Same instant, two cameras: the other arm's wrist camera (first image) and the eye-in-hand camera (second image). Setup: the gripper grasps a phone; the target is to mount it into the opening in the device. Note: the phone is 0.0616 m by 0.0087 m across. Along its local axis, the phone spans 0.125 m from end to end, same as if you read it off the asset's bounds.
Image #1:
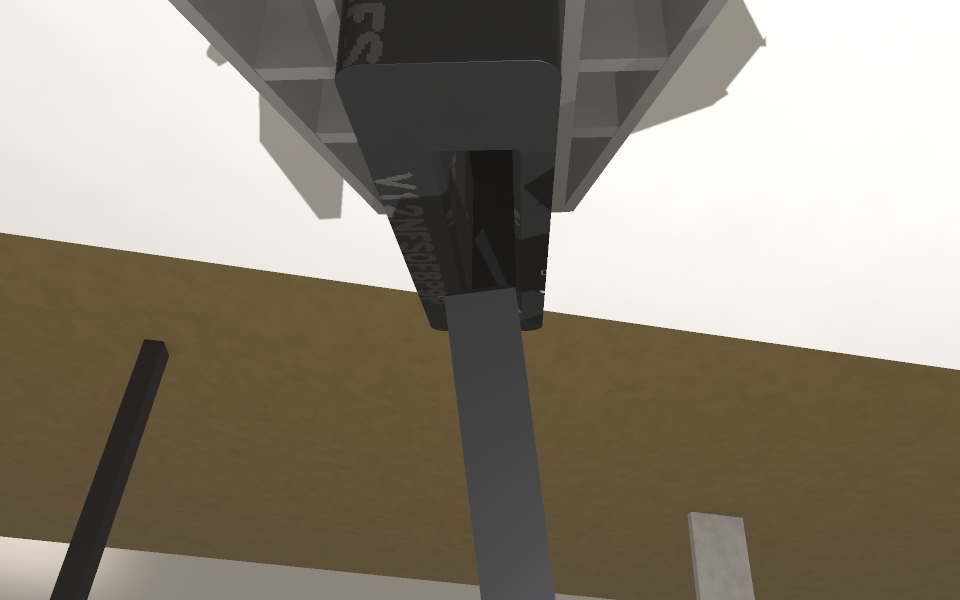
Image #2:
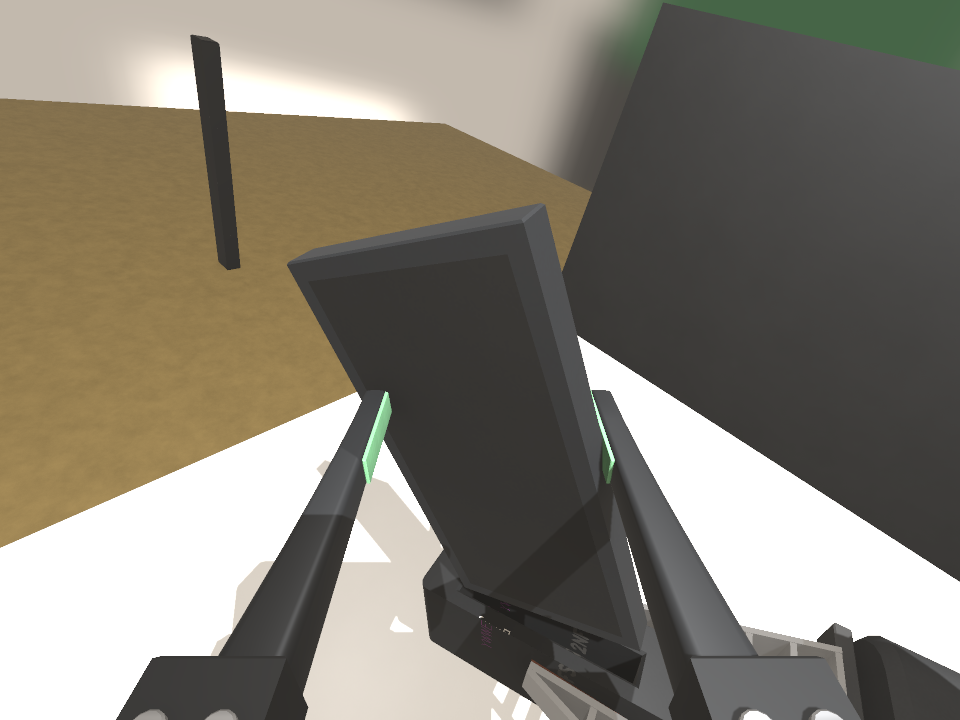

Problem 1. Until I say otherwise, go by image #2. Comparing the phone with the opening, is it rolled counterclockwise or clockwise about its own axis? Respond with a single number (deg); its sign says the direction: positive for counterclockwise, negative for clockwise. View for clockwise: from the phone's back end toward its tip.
0
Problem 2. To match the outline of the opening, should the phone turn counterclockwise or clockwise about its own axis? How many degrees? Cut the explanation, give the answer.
0°
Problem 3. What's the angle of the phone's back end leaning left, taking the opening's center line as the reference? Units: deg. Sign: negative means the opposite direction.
17
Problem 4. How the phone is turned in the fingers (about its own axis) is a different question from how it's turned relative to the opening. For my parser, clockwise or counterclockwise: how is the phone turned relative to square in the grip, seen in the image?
clockwise
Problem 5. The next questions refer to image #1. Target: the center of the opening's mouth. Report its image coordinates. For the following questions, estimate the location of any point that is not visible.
(486, 251)
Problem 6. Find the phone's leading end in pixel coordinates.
(485, 302)
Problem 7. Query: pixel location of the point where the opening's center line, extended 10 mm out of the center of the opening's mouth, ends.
(486, 308)
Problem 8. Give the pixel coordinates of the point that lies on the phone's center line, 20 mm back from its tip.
(500, 425)
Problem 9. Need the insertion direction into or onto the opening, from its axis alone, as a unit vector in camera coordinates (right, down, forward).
[0.02, -0.94, 0.34]
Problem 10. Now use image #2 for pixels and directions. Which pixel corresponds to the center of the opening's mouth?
(545, 619)
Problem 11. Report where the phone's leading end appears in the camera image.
(547, 603)
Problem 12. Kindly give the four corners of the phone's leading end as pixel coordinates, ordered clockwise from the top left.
(477, 568), (645, 624), (639, 650), (466, 587)
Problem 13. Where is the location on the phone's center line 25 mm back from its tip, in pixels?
(527, 556)
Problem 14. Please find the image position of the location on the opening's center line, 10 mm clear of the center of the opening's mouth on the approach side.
(547, 602)
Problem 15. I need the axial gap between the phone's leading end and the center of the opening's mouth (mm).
9
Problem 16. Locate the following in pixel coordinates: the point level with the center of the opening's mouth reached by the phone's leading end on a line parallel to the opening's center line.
(545, 619)
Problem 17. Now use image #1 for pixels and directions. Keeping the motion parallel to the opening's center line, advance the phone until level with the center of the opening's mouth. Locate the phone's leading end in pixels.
(485, 251)
